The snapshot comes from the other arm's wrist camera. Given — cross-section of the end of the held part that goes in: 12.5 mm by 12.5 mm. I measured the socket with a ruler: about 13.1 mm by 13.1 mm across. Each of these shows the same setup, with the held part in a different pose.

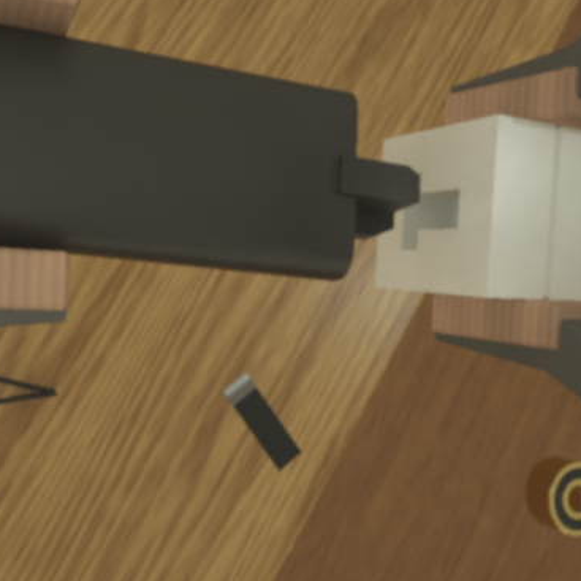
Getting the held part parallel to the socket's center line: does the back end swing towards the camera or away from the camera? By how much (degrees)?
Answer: Towards, 8 deg
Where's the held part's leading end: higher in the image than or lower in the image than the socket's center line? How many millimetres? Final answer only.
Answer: Higher, 1.8 mm
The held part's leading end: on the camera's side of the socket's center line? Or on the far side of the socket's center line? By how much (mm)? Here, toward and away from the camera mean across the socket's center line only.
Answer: Camera's side, 1.2 mm
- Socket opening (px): (429,210)
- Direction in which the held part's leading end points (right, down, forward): [0.95, 0.09, 0.30]

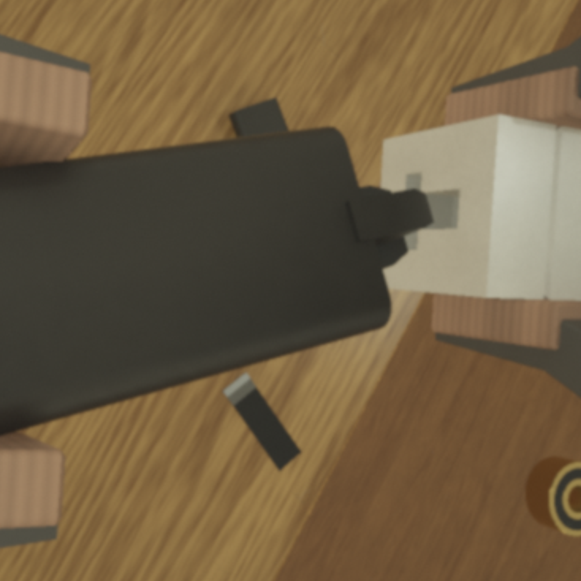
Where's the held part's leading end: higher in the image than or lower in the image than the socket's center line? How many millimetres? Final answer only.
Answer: Lower, 1.3 mm
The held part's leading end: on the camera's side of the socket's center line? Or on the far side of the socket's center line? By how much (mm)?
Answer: Camera's side, 8.8 mm
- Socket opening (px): (429,210)
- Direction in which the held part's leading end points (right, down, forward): [0.89, -0.20, 0.41]

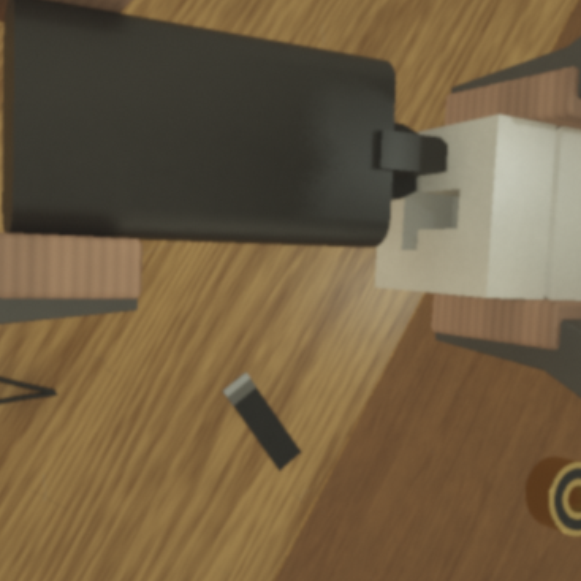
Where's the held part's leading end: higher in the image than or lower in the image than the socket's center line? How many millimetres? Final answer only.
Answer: Higher, 7.9 mm
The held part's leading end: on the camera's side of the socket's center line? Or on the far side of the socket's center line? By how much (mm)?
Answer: Far side, 2.0 mm
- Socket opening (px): (429,210)
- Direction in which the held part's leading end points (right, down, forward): [0.91, 0.00, 0.42]

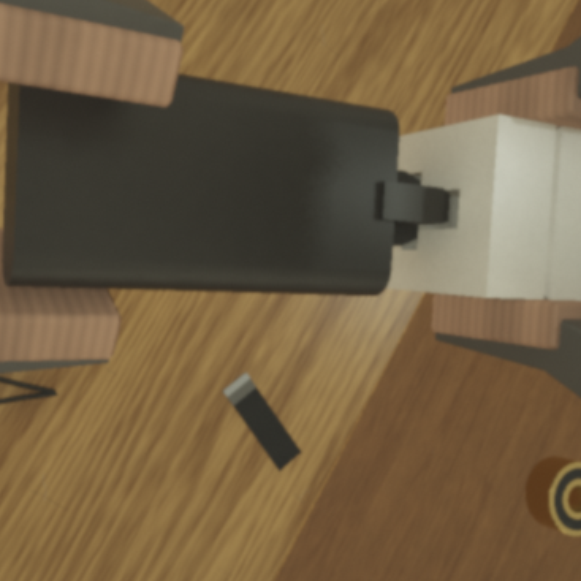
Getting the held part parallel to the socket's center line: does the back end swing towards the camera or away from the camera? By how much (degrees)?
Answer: 0 deg
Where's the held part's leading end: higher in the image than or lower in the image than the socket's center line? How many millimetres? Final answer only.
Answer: Higher, 0.2 mm
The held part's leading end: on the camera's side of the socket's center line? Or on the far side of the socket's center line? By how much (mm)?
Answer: Far side, 0.2 mm
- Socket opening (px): (429,210)
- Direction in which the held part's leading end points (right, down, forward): [0.90, 0.03, 0.43]

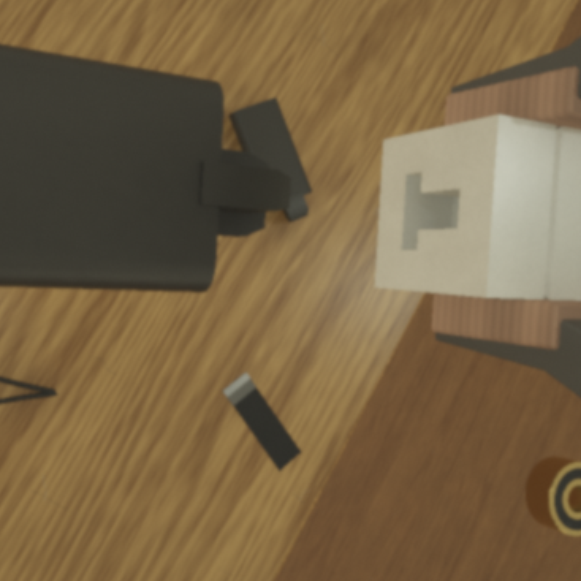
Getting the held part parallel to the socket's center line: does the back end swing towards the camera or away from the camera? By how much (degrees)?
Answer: 0 deg
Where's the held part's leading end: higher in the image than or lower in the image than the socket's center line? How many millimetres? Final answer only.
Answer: 0.0 mm
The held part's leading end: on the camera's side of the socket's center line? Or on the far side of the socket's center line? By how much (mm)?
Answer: 0.0 mm
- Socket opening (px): (429,210)
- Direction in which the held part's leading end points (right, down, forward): [0.90, 0.03, 0.43]

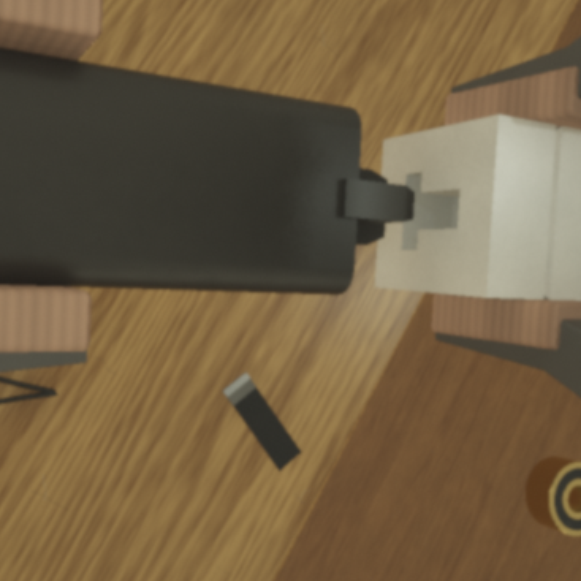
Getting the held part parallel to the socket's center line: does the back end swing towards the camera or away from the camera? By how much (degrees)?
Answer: 0 deg
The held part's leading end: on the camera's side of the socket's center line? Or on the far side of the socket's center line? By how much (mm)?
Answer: Far side, 2.0 mm
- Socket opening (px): (429,210)
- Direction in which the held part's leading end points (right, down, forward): [0.90, 0.03, 0.43]

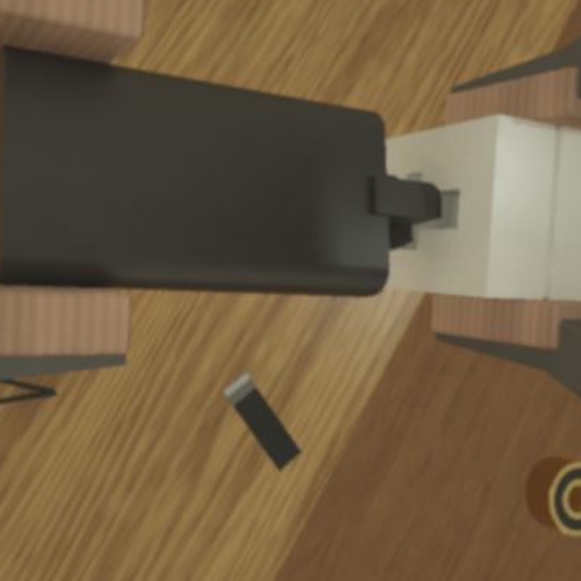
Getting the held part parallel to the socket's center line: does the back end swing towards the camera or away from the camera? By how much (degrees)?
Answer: Away, 1 deg
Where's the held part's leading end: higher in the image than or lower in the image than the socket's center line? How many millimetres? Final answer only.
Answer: Lower, 0.1 mm
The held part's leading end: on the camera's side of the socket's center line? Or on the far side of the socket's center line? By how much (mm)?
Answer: Far side, 0.2 mm
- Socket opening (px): (429,210)
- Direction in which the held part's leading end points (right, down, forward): [0.90, 0.03, 0.44]

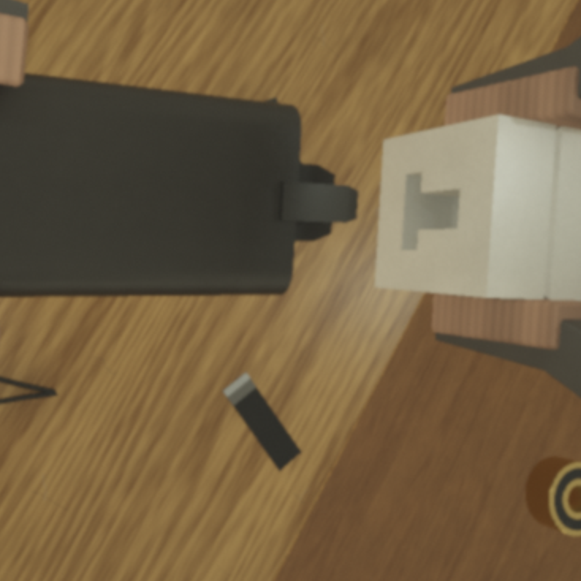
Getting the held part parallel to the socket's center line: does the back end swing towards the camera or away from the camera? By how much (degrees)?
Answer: Towards, 1 deg
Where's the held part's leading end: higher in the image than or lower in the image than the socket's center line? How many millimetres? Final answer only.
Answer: Lower, 0.4 mm
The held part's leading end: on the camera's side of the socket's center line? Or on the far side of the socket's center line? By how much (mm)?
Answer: Far side, 4.6 mm
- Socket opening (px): (429,210)
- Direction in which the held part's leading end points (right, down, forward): [0.91, -0.01, 0.41]
